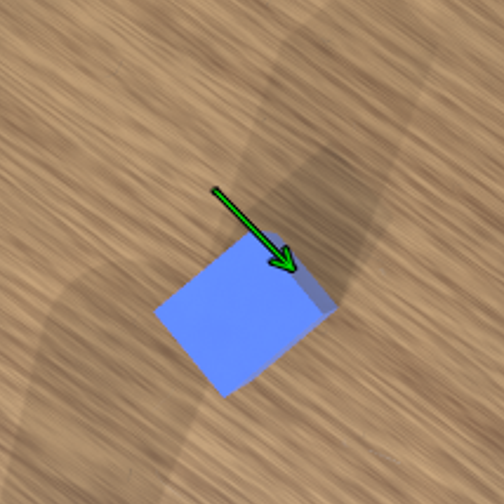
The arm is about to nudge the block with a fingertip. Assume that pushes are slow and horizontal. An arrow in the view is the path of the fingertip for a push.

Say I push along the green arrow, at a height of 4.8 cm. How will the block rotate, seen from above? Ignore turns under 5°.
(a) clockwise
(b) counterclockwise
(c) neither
a
